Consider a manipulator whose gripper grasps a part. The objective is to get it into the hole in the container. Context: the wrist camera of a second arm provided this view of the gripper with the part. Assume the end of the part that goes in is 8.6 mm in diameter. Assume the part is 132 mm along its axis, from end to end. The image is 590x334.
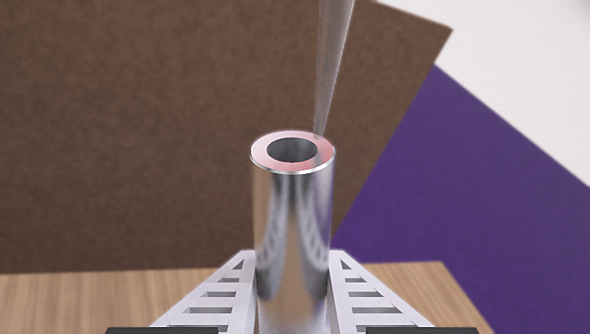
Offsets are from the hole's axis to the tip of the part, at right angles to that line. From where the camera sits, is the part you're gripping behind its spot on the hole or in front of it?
Behind
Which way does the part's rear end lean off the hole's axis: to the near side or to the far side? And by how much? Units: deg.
near side, 9°
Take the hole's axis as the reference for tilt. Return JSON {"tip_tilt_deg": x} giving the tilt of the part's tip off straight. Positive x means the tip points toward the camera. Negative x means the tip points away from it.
{"tip_tilt_deg": -9}
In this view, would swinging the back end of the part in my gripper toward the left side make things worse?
No
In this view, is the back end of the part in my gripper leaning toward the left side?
No
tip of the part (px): (317, 136)
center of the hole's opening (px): (292, 149)
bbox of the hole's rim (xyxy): [266, 137, 317, 162]
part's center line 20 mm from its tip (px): (332, 32)
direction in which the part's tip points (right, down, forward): [-0.07, 0.76, 0.65]
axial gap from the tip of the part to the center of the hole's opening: 2 mm
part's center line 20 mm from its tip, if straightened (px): (321, 25)
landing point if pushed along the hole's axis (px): (317, 144)
